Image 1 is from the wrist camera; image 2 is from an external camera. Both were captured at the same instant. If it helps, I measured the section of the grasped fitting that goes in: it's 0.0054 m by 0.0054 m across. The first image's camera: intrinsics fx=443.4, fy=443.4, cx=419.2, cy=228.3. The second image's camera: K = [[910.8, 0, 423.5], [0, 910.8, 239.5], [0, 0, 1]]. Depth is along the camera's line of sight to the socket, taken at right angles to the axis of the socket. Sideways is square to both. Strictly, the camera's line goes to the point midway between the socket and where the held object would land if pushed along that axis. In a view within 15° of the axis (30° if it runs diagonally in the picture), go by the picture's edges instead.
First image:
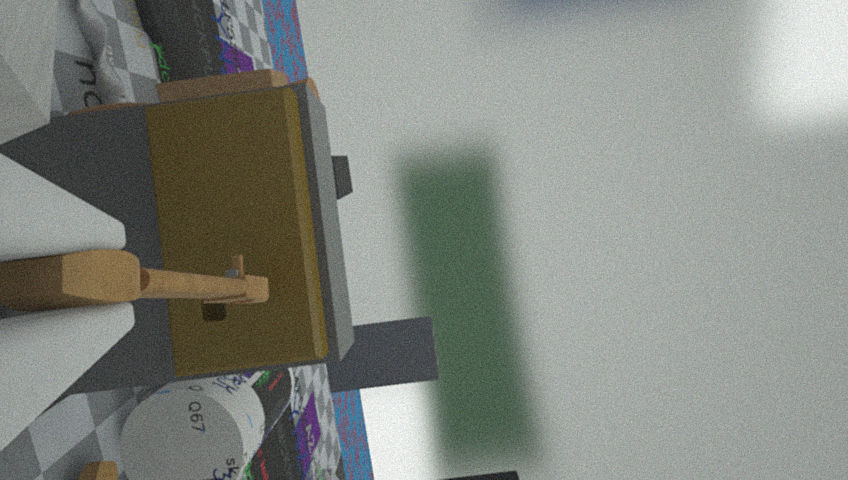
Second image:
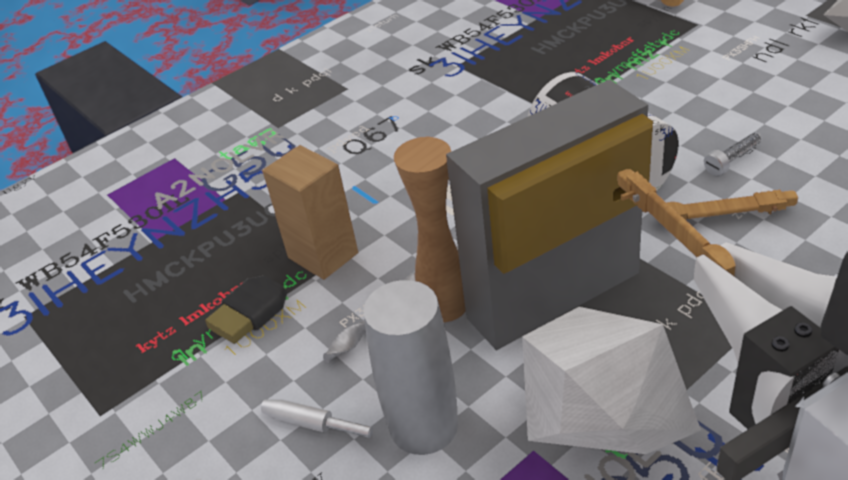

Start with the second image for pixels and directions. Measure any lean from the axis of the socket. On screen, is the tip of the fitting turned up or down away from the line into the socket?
up
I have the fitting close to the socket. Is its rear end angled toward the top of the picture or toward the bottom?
Bottom
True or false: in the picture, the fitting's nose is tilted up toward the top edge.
True
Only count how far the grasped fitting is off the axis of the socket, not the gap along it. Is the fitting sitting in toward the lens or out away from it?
in
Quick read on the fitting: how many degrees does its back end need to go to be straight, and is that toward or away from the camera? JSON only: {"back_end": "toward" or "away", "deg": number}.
{"back_end": "away", "deg": 6.6}
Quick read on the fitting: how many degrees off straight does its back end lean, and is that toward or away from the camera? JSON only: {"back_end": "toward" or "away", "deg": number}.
{"back_end": "toward", "deg": 6.6}
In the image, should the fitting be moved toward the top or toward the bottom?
Bottom
